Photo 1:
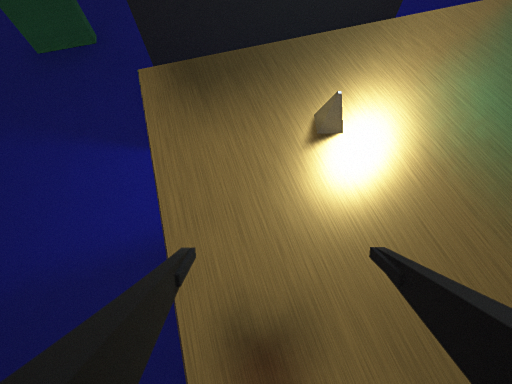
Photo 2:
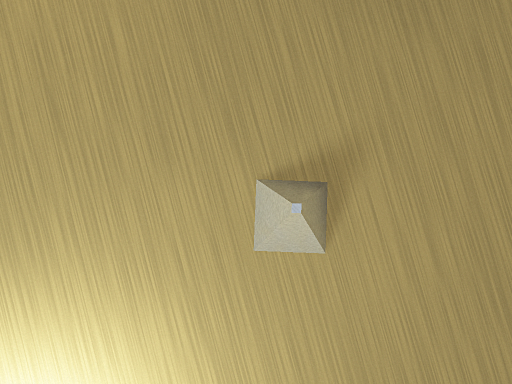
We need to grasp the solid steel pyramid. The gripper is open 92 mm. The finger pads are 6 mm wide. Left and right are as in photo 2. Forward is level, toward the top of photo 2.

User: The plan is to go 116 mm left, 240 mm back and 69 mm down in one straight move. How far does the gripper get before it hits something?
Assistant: All the way
